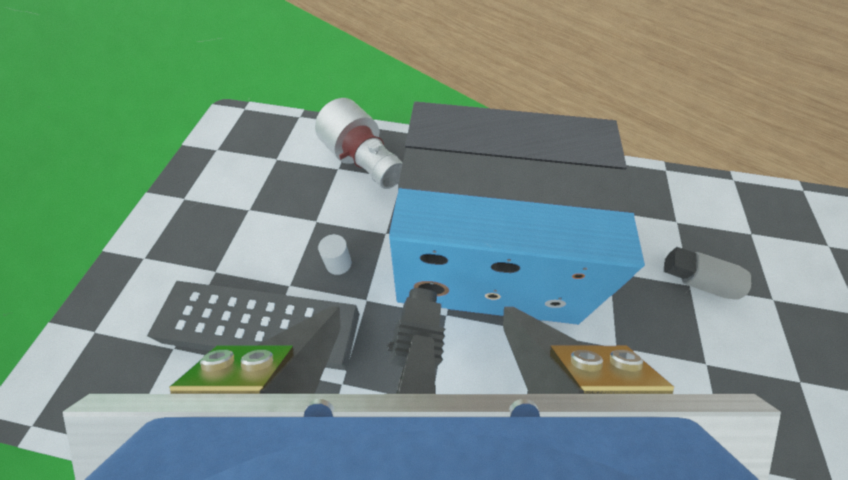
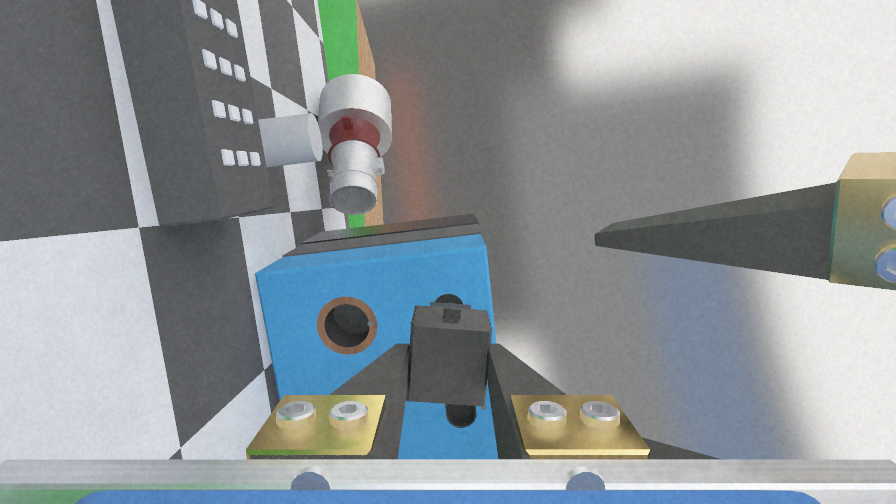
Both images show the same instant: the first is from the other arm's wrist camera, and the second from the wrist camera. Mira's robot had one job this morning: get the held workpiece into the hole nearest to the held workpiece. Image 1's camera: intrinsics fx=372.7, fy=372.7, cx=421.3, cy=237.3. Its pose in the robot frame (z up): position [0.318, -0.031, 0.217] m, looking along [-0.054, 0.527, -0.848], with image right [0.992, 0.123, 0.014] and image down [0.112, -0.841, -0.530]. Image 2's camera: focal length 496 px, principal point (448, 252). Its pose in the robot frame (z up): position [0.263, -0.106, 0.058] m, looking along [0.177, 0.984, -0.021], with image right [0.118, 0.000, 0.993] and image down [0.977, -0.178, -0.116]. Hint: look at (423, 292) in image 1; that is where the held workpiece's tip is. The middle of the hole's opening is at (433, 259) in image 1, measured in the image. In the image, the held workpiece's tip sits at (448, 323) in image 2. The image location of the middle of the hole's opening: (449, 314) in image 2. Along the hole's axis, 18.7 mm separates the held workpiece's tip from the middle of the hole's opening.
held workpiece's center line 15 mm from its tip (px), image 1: (419, 323)
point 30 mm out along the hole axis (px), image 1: (426, 316)
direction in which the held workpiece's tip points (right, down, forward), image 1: [0.12, -0.84, 0.53]
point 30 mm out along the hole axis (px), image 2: (449, 345)
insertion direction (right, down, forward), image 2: [0.00, -0.18, 0.98]
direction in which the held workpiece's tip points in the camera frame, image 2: [0.00, -0.18, 0.98]
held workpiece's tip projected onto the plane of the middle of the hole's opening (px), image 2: (448, 305)
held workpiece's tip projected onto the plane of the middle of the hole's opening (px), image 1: (427, 258)
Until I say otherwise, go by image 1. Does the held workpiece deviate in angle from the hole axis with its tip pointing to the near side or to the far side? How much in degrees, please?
0 degrees
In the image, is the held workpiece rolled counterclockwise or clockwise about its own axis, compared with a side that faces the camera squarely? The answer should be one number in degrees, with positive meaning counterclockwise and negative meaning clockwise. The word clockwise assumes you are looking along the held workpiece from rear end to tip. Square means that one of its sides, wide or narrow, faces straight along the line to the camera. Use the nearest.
-9
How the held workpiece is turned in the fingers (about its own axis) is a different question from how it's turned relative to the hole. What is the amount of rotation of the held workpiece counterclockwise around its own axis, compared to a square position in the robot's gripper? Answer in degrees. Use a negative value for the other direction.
-4
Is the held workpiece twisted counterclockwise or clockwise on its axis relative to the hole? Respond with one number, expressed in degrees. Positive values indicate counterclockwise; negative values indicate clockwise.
-11
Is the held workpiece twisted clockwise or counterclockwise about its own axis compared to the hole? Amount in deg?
clockwise, 11 degrees
